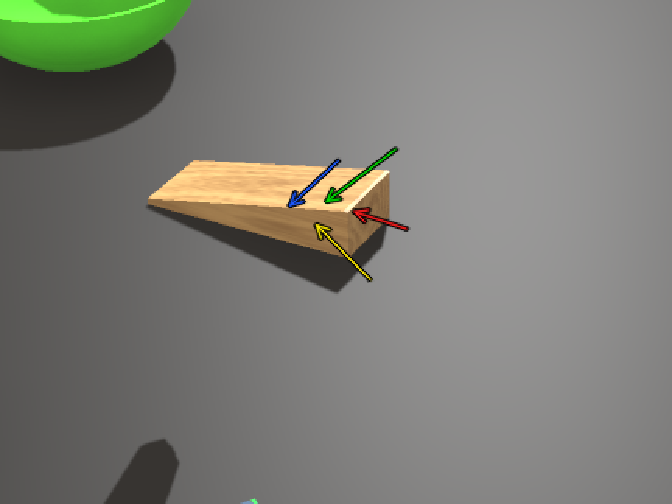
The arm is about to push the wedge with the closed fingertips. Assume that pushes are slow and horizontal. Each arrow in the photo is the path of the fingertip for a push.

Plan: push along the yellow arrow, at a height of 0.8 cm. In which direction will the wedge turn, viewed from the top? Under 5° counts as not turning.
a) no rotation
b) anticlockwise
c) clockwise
b
